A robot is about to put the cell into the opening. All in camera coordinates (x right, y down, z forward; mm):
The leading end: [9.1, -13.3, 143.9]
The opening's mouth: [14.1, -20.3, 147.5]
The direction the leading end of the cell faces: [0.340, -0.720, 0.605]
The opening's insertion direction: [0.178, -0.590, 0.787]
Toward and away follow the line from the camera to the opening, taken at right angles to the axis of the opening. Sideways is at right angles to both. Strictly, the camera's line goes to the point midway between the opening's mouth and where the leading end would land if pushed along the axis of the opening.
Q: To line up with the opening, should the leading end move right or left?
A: right
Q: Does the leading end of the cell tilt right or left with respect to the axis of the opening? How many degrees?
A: 7.9° right
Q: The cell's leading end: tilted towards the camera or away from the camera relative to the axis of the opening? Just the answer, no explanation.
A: towards
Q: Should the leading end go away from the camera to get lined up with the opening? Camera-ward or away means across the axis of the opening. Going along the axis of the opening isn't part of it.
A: no
